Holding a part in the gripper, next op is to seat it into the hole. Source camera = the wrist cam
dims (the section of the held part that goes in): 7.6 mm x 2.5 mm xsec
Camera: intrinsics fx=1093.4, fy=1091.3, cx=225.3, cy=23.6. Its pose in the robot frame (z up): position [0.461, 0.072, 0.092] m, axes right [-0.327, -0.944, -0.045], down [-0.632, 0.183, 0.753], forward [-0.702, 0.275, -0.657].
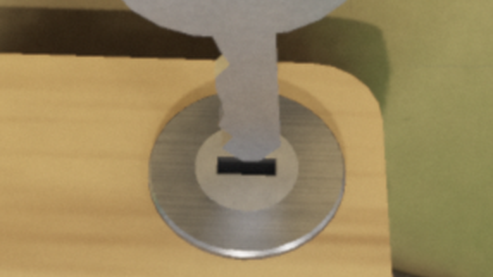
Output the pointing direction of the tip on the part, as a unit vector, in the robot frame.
[-0.96, 0.27, 0.00]

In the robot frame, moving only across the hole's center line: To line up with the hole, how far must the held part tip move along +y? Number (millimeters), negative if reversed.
0.6

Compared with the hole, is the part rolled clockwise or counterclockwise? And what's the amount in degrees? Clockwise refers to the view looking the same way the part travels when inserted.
counterclockwise, 2 degrees

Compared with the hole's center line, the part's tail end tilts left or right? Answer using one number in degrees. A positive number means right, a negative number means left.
-3

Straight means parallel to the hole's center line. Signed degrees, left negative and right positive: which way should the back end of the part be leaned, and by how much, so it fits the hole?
+3°

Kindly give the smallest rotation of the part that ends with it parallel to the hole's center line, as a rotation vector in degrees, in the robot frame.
[0, 0, -3]

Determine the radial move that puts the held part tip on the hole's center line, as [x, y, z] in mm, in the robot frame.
[0.2, 0.6, -0.4]

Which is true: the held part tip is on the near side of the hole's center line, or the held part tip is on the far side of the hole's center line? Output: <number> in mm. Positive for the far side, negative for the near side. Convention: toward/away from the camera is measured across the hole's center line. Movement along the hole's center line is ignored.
-0.4

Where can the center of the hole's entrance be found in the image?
[246, 166]

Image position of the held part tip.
[251, 152]

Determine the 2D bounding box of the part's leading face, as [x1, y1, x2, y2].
[242, 144, 260, 160]

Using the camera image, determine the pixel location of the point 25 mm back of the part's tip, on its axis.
[240, 25]

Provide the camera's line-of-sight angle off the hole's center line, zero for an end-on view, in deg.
34 degrees

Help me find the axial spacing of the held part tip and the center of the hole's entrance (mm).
3.8 mm

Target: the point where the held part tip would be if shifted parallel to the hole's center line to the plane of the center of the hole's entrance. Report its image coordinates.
[251, 169]

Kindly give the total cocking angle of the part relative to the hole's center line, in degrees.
3 degrees
